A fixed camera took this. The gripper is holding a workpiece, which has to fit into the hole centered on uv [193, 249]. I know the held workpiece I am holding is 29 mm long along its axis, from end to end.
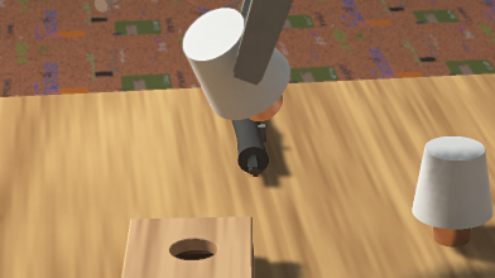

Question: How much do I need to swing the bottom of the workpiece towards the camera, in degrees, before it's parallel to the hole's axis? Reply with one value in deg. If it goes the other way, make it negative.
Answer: 23
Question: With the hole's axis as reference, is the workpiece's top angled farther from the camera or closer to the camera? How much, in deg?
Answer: 23° closer
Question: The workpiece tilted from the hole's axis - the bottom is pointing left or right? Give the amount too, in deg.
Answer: 26° right
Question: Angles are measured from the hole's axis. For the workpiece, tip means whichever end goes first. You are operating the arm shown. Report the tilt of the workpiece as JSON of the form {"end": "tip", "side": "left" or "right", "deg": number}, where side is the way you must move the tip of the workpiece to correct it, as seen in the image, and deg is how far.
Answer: {"end": "tip", "side": "left", "deg": 26}
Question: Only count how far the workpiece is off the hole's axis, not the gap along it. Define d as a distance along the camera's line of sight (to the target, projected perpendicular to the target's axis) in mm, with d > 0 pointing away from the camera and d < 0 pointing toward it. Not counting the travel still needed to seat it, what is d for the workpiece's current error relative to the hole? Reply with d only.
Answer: 22
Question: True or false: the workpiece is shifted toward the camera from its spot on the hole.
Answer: False
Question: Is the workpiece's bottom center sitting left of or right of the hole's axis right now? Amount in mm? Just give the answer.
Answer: 21 mm right
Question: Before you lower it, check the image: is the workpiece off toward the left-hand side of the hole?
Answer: No
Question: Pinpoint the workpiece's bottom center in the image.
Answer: [265, 105]
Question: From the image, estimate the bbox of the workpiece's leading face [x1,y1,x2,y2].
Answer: [247, 90, 282, 121]
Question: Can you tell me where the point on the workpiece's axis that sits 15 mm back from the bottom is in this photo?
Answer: [239, 70]
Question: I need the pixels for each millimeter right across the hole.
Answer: 3.8
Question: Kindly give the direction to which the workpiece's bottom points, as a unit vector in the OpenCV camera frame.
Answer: [0.31, 0.48, 0.82]
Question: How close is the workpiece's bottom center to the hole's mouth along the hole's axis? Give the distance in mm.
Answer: 32 mm
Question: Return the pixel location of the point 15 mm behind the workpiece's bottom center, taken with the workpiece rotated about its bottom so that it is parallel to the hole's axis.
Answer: [262, 53]
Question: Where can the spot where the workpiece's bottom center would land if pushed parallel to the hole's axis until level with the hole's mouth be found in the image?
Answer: [269, 210]
